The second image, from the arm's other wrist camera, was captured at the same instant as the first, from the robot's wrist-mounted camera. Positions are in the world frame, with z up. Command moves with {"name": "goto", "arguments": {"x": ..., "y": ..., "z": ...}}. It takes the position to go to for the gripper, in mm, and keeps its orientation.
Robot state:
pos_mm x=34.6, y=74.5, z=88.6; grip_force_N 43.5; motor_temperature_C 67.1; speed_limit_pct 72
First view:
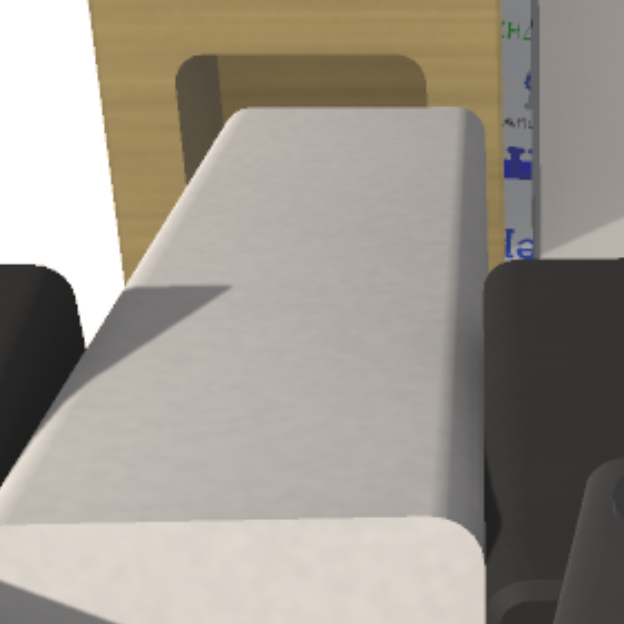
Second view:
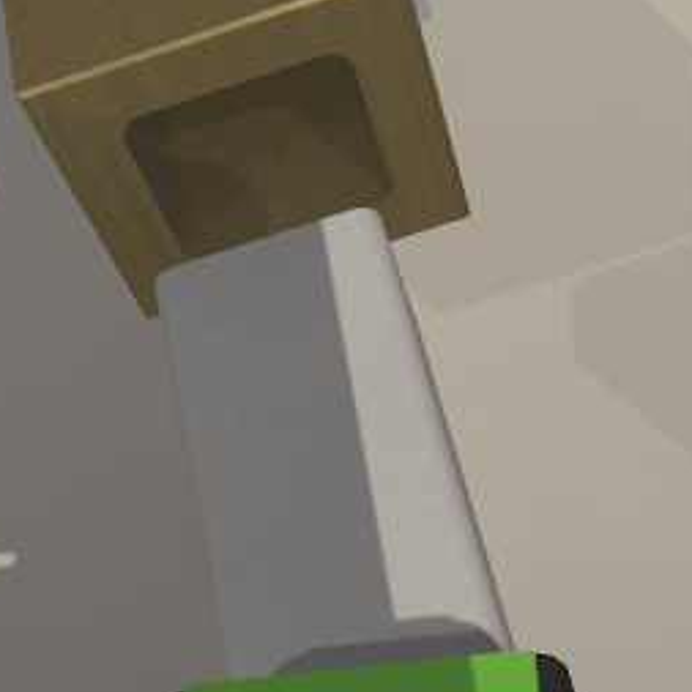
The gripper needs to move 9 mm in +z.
{"name": "goto", "arguments": {"x": 34.6, "y": 74.5, "z": 97.6}}
